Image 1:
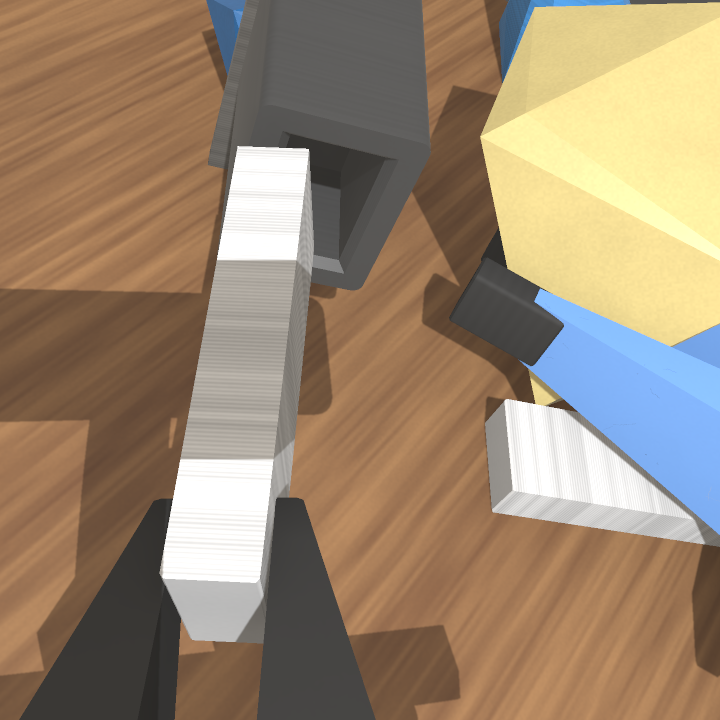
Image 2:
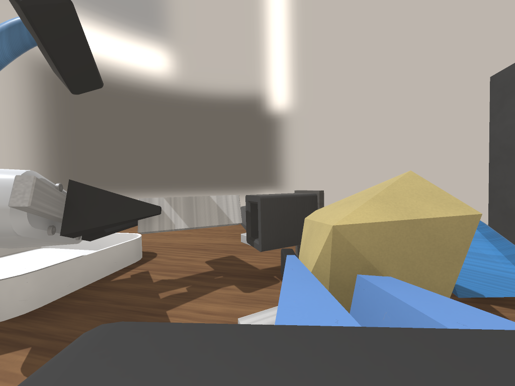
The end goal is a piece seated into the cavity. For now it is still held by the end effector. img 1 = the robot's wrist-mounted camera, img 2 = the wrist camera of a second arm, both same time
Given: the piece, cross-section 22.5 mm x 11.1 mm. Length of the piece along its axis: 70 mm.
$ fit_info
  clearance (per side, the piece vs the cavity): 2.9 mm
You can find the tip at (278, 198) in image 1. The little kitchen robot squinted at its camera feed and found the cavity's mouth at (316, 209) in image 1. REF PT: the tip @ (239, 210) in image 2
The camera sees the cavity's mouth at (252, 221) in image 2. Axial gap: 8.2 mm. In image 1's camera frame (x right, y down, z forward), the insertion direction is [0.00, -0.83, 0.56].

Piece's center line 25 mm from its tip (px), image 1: (262, 317)
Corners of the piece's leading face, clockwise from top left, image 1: (241, 146), (306, 149), (311, 244), (253, 241)
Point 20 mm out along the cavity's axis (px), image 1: (312, 295)
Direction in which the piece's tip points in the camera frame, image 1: [0.05, -0.82, 0.57]
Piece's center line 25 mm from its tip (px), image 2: (207, 212)
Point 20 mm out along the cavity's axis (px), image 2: (228, 223)
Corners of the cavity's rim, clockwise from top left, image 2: (248, 202), (256, 204), (257, 241), (249, 236)
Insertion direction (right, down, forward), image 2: [0.91, -0.03, 0.42]
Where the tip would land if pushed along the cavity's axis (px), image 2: (248, 209)
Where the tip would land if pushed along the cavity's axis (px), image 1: (281, 163)
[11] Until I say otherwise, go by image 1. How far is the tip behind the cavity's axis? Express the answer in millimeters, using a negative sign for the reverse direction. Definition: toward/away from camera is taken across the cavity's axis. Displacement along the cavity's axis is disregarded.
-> -10.4
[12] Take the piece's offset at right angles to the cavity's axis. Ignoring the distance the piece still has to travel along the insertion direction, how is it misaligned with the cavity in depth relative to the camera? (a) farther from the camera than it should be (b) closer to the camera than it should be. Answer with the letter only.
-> b
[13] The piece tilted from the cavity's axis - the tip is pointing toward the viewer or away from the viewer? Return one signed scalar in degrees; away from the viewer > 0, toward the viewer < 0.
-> +1
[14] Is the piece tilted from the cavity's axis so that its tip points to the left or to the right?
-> Right
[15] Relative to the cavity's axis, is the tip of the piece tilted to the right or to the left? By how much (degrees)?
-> 2 deg right
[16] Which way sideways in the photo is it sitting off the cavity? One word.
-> left
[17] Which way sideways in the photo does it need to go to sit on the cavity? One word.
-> right
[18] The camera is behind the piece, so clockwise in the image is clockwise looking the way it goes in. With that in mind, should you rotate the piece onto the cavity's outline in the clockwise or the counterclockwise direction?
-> Rotate it in the clockwise direction.
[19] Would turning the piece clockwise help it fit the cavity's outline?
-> Yes.
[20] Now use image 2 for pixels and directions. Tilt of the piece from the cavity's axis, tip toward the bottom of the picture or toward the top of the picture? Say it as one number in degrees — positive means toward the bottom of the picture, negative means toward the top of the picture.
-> 0
